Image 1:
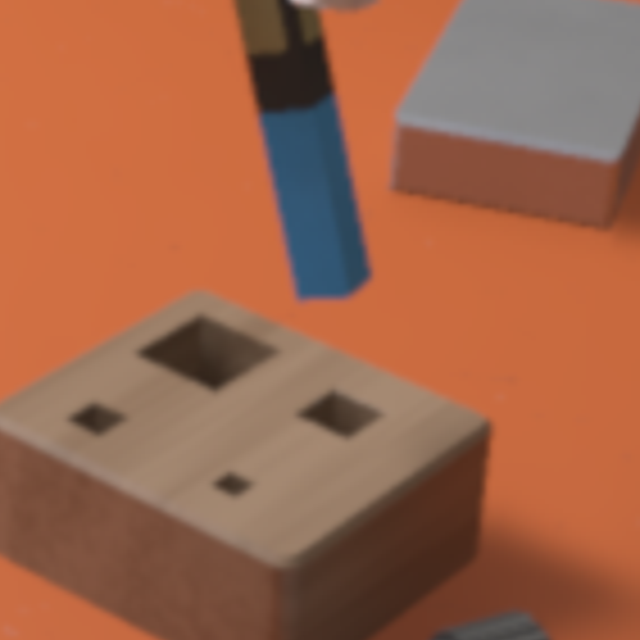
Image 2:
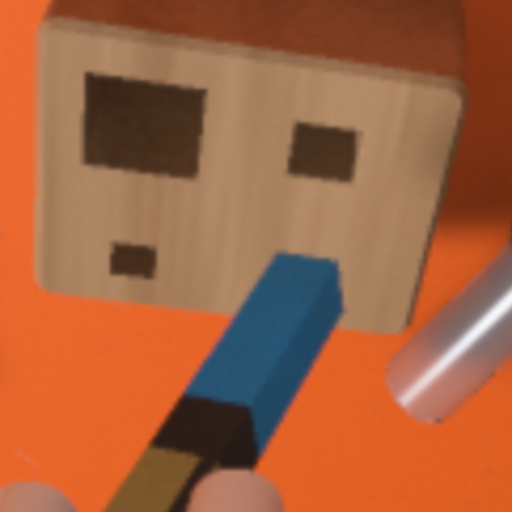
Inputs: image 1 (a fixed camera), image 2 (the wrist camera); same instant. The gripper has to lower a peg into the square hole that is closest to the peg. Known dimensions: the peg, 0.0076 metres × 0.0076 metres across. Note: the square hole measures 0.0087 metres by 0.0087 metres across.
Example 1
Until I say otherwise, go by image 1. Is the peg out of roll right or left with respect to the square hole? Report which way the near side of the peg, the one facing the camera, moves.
Right
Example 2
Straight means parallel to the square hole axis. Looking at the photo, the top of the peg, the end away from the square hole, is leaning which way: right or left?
left
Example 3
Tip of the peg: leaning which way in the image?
Right
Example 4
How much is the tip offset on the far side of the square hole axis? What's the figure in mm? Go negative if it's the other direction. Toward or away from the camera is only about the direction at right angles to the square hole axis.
-3
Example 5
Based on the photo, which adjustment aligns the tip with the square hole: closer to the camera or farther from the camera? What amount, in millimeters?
Farther, 3 mm
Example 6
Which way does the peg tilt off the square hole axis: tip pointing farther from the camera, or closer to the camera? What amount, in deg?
Closer, 11.5°
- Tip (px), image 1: (334, 289)
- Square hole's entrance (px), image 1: (341, 413)
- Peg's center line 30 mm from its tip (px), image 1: (288, 59)
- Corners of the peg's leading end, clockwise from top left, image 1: (296, 301), (319, 280), (372, 277), (350, 298)
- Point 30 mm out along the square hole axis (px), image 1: (356, 212)
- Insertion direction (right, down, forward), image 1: [-0.06, 0.78, 0.62]
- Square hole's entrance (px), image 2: (325, 153)
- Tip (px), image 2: (311, 281)
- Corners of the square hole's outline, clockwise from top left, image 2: (296, 122), (363, 132), (353, 184), (287, 175)
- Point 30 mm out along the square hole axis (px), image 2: (311, 321)
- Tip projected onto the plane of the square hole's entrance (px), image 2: (320, 173)
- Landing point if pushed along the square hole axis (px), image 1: (325, 422)
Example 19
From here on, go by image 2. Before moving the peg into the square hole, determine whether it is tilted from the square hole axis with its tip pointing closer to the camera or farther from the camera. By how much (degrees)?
Farther, 1.9°
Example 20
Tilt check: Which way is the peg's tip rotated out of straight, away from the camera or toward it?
The tip is rotated 1.9° away from the camera.
